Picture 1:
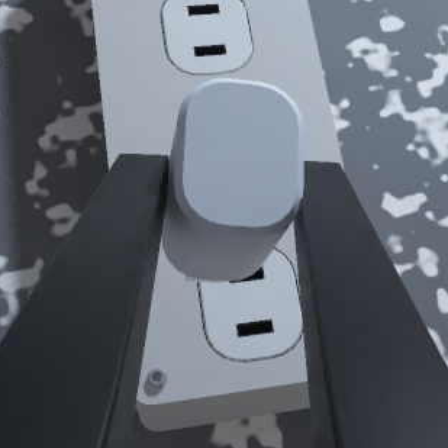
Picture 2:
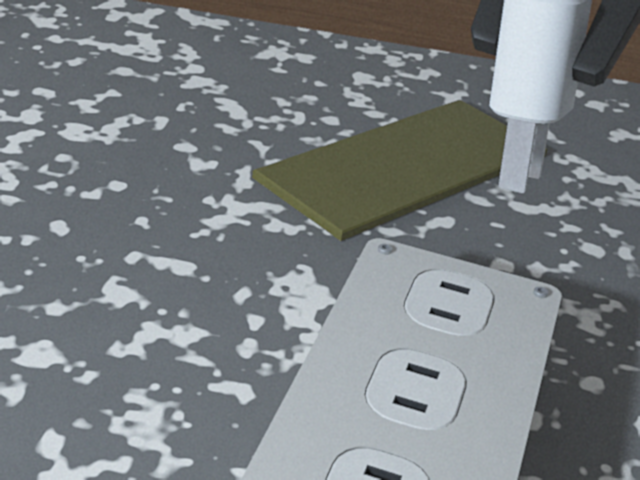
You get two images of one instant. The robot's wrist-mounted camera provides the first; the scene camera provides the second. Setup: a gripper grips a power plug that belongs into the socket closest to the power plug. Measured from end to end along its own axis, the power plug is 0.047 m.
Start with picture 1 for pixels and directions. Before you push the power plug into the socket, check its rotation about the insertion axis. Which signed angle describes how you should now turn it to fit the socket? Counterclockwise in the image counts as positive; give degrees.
+10°
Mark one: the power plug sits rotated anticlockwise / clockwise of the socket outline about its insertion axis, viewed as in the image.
clockwise
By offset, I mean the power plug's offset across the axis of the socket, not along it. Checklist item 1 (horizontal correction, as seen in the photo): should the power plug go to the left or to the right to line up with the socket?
Right
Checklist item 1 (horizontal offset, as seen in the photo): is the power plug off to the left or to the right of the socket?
Left
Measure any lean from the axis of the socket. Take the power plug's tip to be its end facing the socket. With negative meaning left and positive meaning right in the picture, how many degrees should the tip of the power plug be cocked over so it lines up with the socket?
7°
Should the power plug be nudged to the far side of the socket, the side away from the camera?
Yes
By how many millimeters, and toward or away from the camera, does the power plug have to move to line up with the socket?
3.9 mm away from the camera.
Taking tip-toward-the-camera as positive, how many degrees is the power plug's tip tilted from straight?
-9 degrees
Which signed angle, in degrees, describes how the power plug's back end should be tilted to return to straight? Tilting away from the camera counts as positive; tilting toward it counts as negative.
+9°
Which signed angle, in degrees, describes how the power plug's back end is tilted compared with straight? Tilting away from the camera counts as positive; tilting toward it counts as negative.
-9°
